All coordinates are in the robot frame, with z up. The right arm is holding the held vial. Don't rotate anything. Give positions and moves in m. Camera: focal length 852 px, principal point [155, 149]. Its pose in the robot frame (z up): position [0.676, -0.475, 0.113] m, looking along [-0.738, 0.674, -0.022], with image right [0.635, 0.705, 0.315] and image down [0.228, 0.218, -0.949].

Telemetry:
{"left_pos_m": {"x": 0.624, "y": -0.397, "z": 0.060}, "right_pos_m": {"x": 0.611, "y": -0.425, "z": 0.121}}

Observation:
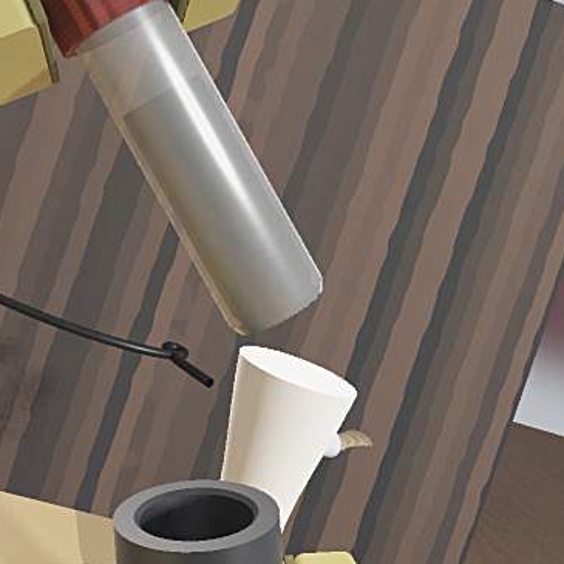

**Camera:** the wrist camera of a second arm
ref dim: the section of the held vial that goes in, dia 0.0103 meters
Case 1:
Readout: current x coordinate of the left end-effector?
0.624 m
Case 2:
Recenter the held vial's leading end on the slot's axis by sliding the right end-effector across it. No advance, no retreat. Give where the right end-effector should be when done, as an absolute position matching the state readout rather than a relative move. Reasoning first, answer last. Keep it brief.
Now at {"x": 0.611, "y": -0.425, "z": 0.121}
Move by {"x": -0.005, "y": -0.007, "z": -0.004}
x: 0.611 - 0.005 = 0.606
y: -0.425 - 0.007 = -0.432
z: 0.121 - 0.004 = 0.117
Final answer: {"x": 0.606, "y": -0.432, "z": 0.117}
